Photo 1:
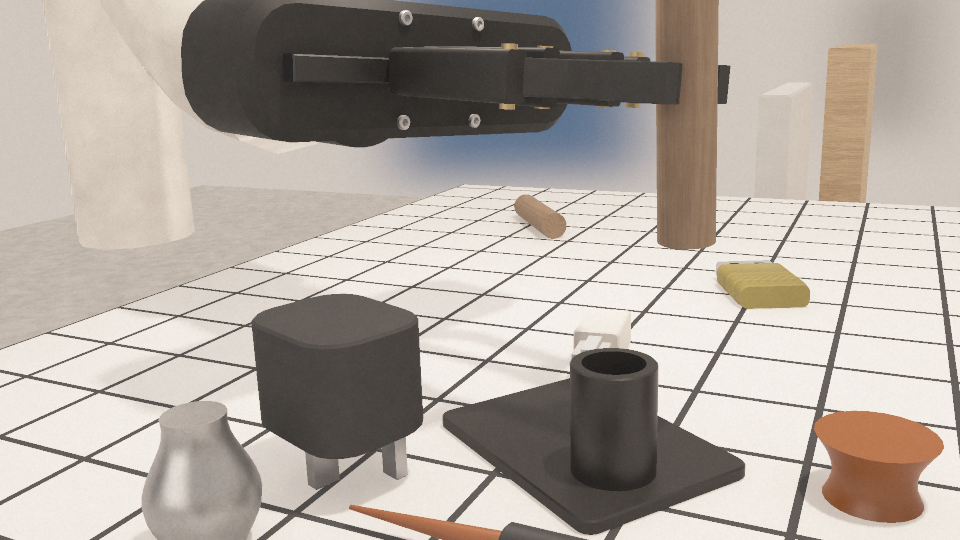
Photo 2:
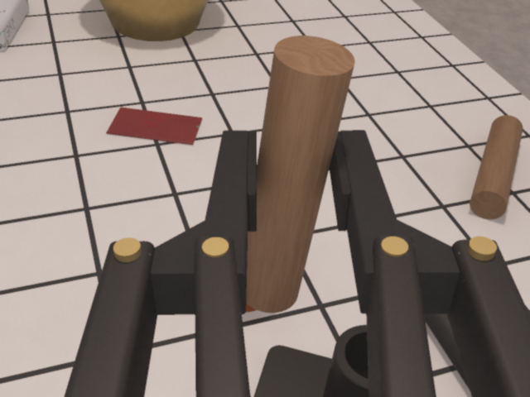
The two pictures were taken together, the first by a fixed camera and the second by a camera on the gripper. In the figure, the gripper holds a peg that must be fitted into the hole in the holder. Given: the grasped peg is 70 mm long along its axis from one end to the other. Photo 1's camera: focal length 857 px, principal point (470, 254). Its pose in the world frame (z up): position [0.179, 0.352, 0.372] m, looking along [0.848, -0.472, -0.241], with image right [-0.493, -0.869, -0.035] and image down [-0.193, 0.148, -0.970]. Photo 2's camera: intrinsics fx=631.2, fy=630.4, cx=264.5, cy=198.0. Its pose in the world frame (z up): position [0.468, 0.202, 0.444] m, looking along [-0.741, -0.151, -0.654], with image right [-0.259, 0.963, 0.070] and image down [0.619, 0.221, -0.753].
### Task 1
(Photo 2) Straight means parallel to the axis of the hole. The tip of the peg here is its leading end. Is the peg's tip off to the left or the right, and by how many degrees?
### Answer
The left, 3°

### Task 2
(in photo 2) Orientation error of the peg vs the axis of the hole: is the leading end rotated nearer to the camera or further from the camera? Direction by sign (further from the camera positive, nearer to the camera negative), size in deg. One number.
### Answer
-1

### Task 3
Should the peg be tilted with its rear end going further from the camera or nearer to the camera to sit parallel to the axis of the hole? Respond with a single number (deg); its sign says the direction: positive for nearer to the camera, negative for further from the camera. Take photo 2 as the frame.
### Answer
+1

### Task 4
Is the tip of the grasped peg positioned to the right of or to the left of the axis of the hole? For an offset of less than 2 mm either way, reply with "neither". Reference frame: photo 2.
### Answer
left
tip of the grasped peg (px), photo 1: (686, 241)
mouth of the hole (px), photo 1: (613, 362)
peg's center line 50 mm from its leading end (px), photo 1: (686, 62)
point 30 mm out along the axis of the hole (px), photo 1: (614, 253)
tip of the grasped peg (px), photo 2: (268, 289)
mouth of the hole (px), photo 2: (373, 355)
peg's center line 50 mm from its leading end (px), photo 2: (298, 138)
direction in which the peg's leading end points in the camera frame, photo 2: [-0.13, 0.75, 0.65]
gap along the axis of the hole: 27.0 mm
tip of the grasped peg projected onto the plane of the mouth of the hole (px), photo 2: (262, 348)
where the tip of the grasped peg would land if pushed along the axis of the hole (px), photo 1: (683, 331)

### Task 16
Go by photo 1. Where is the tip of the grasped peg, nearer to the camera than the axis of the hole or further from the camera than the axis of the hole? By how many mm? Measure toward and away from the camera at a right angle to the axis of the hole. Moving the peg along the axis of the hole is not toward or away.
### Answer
further, 27.5 mm

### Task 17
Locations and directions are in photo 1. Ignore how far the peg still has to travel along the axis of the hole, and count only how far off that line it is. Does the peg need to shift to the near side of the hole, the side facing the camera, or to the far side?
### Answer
near
